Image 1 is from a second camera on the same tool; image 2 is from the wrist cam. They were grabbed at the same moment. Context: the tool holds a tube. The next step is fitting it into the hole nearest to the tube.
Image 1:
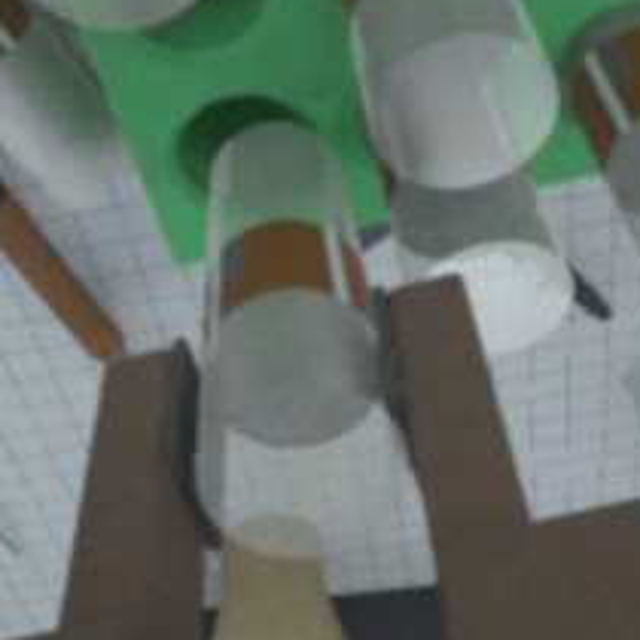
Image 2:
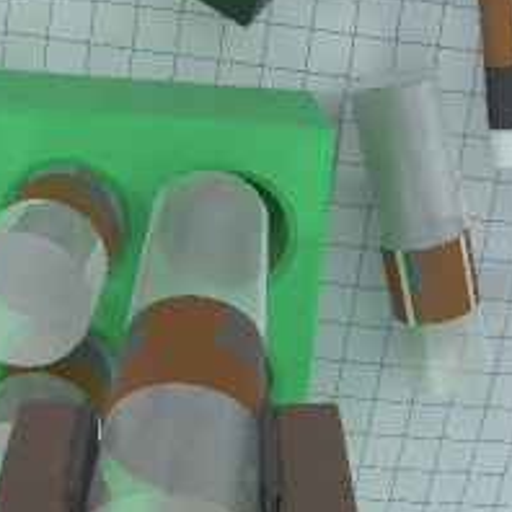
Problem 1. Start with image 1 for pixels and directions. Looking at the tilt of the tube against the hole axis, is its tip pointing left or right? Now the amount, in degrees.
Right, 0.7 degrees
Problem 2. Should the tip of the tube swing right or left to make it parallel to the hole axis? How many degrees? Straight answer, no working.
Left, 0.7 degrees
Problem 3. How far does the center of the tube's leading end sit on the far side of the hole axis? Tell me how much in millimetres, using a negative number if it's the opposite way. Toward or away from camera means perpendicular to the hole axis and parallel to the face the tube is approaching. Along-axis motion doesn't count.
3.8
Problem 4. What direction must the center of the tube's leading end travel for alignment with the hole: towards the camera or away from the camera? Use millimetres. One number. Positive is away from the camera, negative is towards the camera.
-3.8
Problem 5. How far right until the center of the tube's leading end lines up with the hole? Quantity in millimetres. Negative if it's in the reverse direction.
-5.2
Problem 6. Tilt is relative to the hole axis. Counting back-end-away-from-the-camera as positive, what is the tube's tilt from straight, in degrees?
-16.9 degrees
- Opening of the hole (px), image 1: (245, 157)
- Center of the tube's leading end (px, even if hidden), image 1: (276, 182)
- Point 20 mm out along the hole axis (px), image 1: (250, 231)
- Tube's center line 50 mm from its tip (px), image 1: (289, 319)
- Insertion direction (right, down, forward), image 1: [-0.07, -0.65, 0.76]
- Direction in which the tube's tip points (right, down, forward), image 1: [-0.03, -0.40, 0.92]
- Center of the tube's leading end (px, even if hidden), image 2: (210, 218)
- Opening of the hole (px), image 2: (230, 236)
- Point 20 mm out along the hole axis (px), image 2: (231, 266)
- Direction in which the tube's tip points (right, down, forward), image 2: [0.06, -0.39, 0.92]
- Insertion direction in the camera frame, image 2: [0.00, -0.11, 0.99]
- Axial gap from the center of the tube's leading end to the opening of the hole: 3.2 mm
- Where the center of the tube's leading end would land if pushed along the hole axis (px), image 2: (210, 213)
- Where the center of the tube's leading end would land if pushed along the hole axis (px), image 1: (275, 171)
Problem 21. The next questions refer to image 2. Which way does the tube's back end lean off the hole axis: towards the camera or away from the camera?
Away
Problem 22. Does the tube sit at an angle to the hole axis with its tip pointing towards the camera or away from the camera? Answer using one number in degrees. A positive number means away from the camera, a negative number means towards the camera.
-16.7
